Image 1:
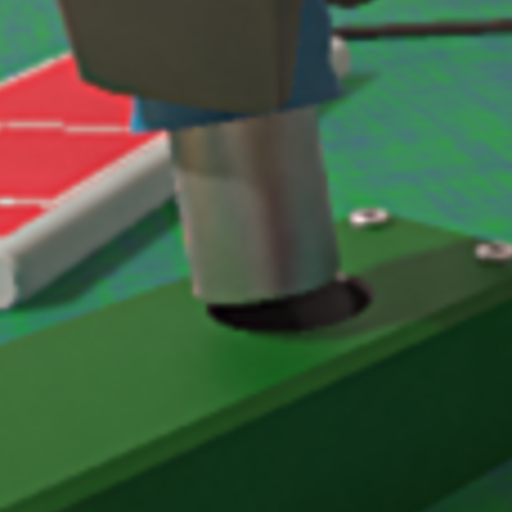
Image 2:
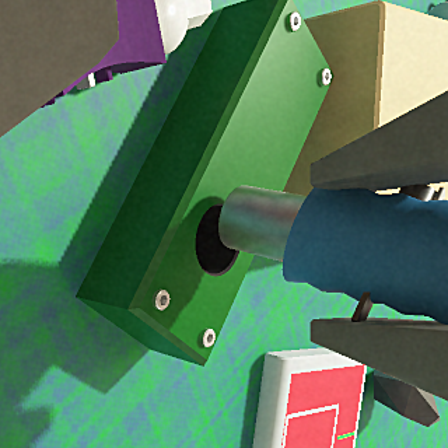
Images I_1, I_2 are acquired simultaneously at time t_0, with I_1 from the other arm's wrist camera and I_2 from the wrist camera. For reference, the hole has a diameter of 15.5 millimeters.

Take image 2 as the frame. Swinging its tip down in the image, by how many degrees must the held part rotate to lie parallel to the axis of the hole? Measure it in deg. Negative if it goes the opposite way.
8
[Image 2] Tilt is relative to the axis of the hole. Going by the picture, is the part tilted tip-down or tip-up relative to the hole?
tip-up
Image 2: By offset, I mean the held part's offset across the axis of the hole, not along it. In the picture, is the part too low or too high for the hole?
It's too high in the picture.
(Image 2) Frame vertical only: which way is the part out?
Toward the top
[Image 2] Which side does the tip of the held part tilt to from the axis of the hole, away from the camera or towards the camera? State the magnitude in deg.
towards, 8 degrees
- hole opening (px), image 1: x=290, y=299
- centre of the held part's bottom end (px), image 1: x=269, y=285
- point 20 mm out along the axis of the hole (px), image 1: x=275, y=100
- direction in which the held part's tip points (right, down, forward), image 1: [0.15, 0.98, 0.11]
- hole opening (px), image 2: x=219, y=240
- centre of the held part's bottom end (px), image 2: x=235, y=216
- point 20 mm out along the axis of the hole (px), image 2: x=301, y=247
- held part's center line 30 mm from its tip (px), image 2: x=381, y=247
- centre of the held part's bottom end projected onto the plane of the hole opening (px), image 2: x=221, y=215
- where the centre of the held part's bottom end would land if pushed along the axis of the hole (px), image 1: x=272, y=321
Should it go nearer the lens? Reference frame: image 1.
No
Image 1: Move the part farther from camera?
Yes
